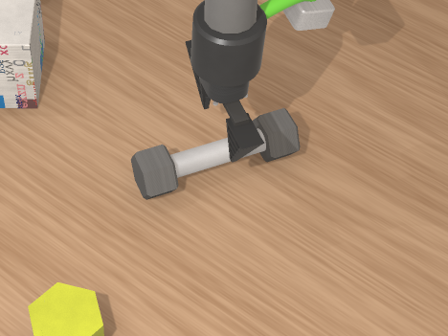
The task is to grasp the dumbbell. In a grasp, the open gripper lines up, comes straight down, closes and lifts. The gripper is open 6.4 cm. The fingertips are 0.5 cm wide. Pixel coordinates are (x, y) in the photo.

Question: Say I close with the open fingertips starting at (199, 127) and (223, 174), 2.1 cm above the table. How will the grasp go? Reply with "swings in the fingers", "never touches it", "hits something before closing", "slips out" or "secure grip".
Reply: secure grip
